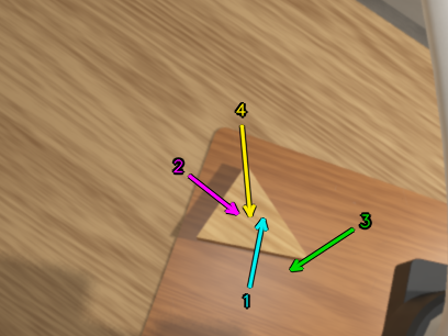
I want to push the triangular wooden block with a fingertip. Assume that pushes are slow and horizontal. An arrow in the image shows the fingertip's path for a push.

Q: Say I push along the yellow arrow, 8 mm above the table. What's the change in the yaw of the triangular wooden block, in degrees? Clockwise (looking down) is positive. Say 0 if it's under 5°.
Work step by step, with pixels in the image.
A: The push goes from [242, 126] to [250, 215].
In the image, it goes mostly down.
The center of mass is at [250, 222].
The push's line passes through the center of mass.
Pushing down, through the center of mass, slides it with almost no turn.
Answer: 0
